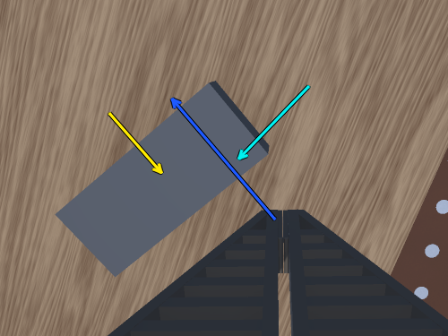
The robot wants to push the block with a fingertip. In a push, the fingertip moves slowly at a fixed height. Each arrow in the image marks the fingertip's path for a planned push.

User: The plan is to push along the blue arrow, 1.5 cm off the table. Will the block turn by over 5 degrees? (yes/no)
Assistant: yes
